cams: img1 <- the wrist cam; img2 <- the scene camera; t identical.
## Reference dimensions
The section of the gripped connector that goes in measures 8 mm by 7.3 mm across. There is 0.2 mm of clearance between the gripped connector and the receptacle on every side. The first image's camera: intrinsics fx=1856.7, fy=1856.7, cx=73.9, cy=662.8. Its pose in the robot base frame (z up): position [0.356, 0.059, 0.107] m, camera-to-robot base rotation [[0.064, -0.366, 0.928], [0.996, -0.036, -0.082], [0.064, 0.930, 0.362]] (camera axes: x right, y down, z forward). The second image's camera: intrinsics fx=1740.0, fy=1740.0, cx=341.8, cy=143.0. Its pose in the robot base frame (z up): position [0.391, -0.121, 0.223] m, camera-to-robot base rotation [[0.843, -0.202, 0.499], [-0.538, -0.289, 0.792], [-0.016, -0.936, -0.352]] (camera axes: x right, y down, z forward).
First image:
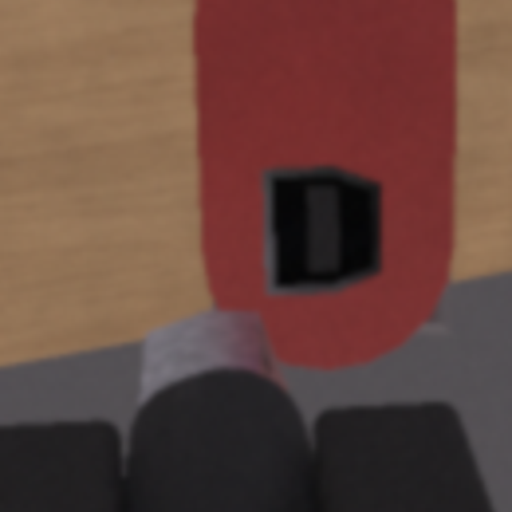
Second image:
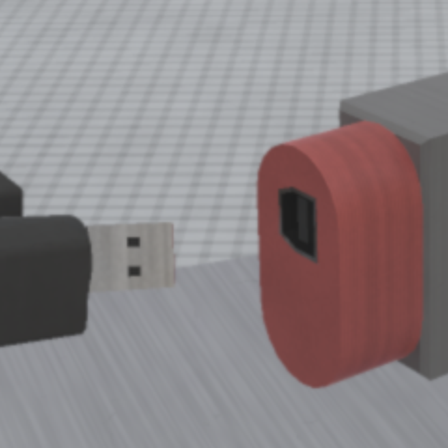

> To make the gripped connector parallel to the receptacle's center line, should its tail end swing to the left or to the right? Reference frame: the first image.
Left

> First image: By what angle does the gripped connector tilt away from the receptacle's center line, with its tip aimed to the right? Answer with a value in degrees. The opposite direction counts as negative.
-4.1

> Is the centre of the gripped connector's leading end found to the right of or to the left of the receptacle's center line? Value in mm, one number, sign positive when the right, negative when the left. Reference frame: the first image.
-6.1

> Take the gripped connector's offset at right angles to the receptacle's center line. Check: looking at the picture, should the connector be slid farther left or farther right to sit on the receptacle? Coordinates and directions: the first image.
Farther right

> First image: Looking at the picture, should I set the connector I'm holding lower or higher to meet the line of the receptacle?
higher

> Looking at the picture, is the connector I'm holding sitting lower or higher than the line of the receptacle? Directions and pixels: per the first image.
lower

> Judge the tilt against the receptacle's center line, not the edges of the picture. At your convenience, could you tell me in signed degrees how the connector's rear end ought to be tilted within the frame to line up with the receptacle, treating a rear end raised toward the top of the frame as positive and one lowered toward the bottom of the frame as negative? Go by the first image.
+11.5°

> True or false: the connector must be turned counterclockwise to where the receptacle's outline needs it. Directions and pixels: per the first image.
False
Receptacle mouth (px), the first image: [322, 230]
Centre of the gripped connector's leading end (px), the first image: [219, 365]
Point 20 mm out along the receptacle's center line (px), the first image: [318, 276]
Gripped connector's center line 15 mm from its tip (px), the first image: [220, 470]
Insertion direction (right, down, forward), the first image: [0.14, -0.37, 0.92]
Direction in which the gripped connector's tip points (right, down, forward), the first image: [0.06, -0.55, 0.83]
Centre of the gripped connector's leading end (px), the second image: [160, 253]
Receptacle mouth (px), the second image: [297, 221]
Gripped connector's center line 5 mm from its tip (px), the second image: [124, 255]
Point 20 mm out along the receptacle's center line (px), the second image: [173, 259]
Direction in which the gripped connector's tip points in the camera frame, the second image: [0.82, -0.01, 0.57]
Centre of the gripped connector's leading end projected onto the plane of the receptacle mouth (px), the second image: [324, 204]
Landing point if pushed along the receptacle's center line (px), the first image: [241, 293]

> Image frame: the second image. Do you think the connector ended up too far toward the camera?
Yes

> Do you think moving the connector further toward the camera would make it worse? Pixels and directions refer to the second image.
Yes
